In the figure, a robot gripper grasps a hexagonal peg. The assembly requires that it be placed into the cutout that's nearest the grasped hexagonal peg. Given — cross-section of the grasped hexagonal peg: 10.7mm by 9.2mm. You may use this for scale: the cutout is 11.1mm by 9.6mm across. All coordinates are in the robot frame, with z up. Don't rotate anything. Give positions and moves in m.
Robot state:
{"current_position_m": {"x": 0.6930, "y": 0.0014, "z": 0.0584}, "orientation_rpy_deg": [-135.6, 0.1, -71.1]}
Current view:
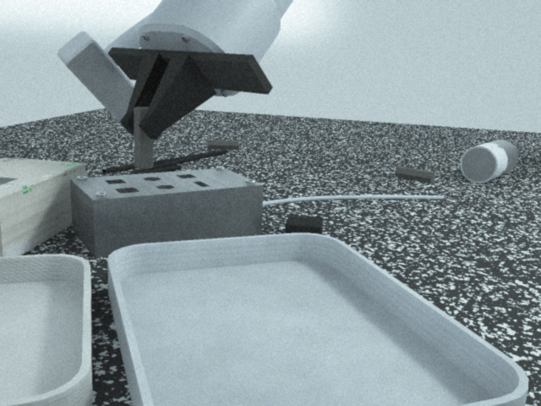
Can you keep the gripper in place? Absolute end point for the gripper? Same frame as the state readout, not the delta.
{"x": 0.6930, "y": 0.0014, "z": 0.0584}
